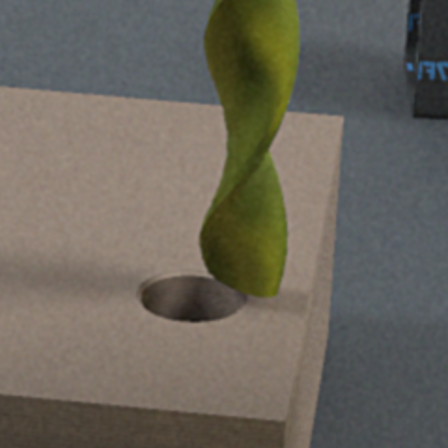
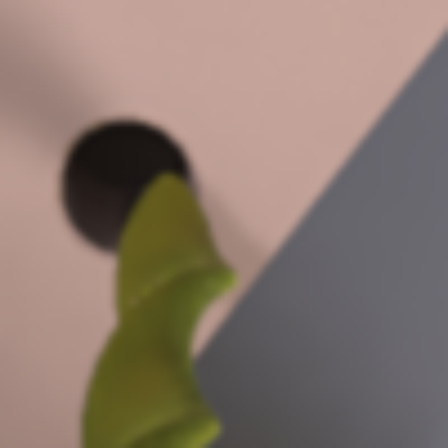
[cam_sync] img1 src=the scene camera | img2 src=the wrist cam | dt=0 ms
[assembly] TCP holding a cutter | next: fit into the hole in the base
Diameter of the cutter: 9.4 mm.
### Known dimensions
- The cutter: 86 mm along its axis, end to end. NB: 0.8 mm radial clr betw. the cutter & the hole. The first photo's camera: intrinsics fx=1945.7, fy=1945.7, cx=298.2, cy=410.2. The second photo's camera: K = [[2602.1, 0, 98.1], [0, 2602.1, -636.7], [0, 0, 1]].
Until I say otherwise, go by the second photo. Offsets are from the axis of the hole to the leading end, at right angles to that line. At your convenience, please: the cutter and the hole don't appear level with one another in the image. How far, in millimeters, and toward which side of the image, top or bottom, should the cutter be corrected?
Toward the top, 2.6 mm
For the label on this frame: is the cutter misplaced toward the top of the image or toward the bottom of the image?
Bottom
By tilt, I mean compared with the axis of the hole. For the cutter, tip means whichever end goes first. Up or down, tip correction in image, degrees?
Down 8°
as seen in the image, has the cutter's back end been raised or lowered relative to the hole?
it's been lowered.
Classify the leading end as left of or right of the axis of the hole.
right
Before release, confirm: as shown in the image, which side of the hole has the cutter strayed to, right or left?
Right
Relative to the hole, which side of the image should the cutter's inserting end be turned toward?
Left
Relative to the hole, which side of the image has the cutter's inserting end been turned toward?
Right
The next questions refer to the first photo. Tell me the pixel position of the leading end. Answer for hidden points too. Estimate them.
(241, 278)
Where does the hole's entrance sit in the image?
(191, 295)
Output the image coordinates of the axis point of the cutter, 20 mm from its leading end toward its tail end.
(248, 117)
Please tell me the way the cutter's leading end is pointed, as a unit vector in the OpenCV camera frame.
[-0.05, 0.76, 0.65]
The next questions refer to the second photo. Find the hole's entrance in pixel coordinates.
(127, 188)
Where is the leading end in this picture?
(184, 228)
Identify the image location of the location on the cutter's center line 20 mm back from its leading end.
(164, 341)
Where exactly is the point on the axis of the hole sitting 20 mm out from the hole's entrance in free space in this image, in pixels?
(125, 258)
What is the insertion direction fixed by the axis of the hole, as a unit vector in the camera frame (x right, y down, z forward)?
[0.02, 0.06, 1.00]
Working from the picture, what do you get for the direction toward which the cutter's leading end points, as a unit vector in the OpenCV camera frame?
[0.10, -0.07, 0.99]
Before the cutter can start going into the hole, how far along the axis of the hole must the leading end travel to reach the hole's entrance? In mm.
2.2 mm
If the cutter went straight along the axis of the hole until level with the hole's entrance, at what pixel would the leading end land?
(183, 221)
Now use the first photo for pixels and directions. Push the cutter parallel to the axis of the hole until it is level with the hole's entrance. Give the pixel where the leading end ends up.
(240, 296)
